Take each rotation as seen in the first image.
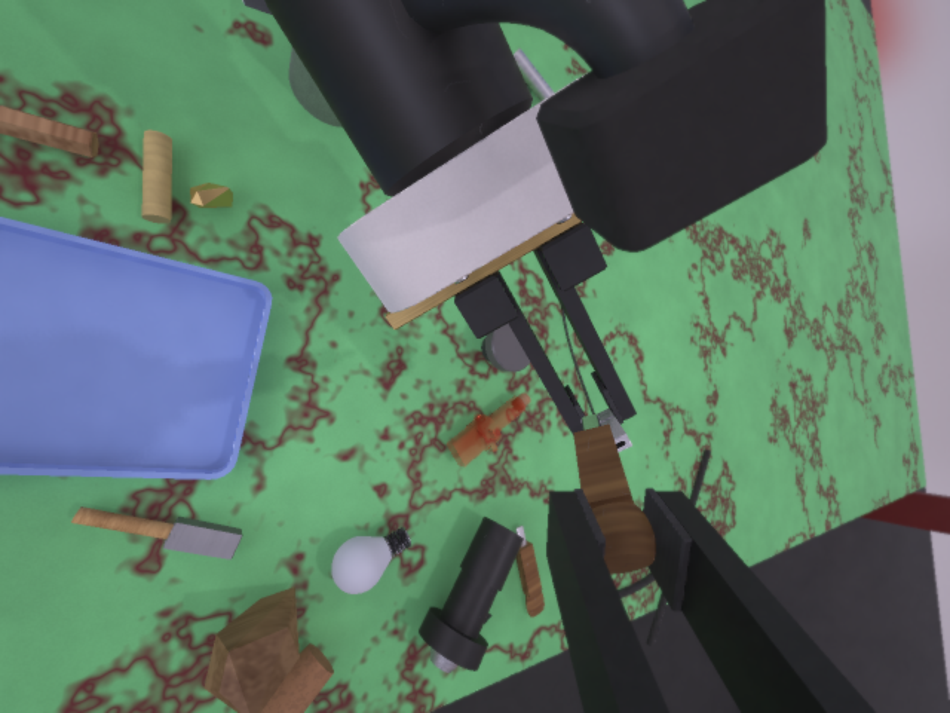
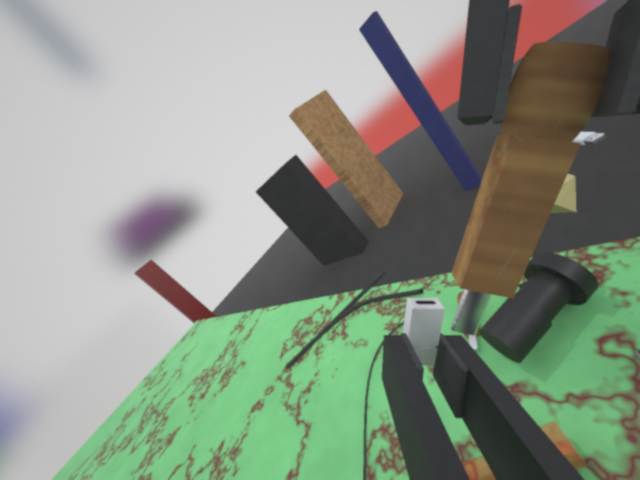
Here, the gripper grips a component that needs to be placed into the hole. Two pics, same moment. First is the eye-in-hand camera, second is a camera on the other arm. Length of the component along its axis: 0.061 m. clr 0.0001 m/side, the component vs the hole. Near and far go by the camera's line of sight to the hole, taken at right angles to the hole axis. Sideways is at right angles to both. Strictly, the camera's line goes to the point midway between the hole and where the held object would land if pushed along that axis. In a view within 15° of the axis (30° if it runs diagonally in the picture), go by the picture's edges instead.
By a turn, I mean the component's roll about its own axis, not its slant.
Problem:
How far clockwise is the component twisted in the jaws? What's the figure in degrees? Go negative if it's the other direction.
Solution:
-21.6

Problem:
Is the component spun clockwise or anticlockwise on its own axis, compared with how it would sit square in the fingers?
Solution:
Anticlockwise
